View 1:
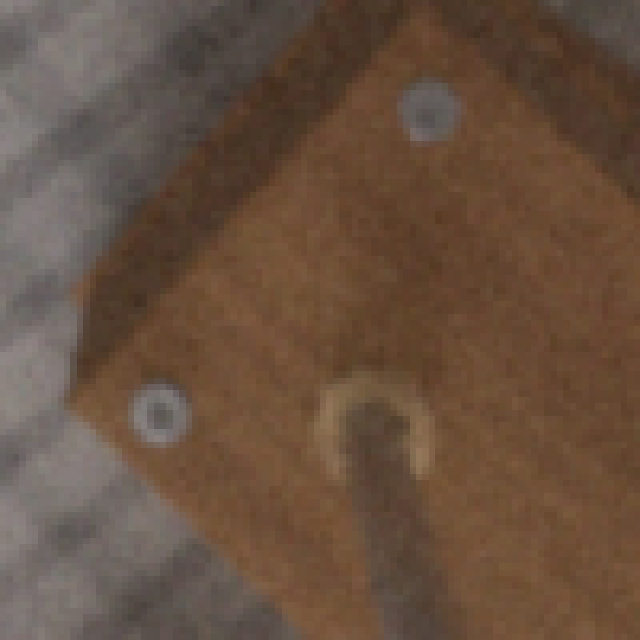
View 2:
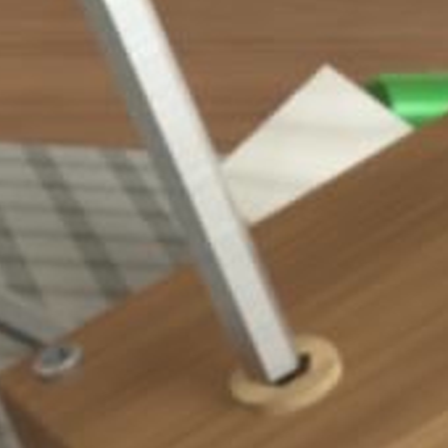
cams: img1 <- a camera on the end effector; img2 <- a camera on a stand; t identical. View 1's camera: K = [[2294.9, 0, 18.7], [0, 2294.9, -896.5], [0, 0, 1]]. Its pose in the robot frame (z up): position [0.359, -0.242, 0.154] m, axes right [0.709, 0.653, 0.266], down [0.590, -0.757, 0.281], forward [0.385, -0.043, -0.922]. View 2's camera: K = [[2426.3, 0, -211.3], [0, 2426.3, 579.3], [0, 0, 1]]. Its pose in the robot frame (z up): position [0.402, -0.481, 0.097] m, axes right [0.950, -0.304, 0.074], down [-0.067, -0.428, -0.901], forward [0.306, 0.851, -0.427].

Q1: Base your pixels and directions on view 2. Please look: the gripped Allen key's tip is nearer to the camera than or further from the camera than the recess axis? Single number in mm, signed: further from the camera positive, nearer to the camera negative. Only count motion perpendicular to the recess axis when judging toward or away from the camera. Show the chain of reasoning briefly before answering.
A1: View 2: tip at (274, 370), recess at (283, 369)
View 1: tip at (367, 430), recess at (375, 433)
Let g be the gap along the axis, d the offset away from view 2's camera, and s the offset to the right in view 2
s ≈ -0.7 mm
In view 2 it looks 0.2 mm out along the axis: 0.85 g + 0.53 d = 0.2
In view 1 it looks -0.6 mm across the axis (right is positive): 0.89 d + 0.46 s = -0.6
Solving: g = 0.4 mm, d = -0.3 mm
Final answer: -0.3
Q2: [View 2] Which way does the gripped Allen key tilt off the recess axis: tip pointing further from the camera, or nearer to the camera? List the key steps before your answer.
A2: Tip at (274, 370)
30 mm back along its center line: (140, 58)
If it were straight, that would be at (159, 68)
The difference has a component of 19.9 px further from the camera
At about 5.2 px/mm, that's 19.9 / 5.2 = 3.8 mm
Its tail end leans asin(3.8 / 30) = 7° that way, so its tip points nearer to the camera
Final answer: nearer
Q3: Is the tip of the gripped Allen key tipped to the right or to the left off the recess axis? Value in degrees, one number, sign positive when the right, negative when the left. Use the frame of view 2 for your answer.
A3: 2
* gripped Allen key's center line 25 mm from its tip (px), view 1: (412, 590)
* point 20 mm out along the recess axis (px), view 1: (384, 586)
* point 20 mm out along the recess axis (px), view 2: (208, 173)
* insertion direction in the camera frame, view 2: [0.41, 0.75, 0.52]
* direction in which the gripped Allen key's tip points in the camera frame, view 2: [0.44, 0.80, 0.40]
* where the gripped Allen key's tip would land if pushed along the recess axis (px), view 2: (276, 374)
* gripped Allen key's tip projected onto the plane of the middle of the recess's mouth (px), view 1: (367, 427)
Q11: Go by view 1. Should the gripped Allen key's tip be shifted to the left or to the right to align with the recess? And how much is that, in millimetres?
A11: right, 0.6 mm
